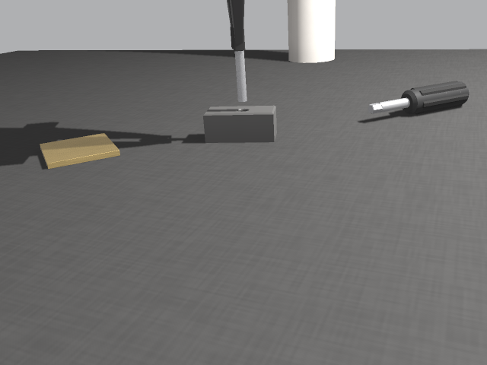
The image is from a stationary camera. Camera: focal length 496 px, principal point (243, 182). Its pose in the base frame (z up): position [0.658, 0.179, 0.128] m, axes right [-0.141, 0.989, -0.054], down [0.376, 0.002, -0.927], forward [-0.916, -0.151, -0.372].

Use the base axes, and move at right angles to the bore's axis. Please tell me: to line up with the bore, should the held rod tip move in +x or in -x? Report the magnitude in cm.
Hard to tell from this view: somewhere between 0.60 cm -x and 0.80 cm +x. A closer look or another angle would help.
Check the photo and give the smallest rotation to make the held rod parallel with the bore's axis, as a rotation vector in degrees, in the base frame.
[0, 0, 0]
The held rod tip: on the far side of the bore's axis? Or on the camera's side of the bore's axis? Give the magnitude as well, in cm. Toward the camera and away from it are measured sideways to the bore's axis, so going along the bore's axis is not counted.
Hard to tell from this view: somewhere between 0.50 cm to the camera's side and 1.00 cm to the far side. I'd look again from closer, or from another side.
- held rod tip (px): (242, 101)
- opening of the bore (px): (243, 110)
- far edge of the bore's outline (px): (242, 108)
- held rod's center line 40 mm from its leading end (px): (239, 53)
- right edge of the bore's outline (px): (248, 109)
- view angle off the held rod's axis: 78 degrees
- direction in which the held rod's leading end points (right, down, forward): [0.06, 0.93, 0.37]
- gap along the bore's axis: 0.79 cm
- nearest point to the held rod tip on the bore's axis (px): (242, 101)
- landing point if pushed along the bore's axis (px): (243, 110)
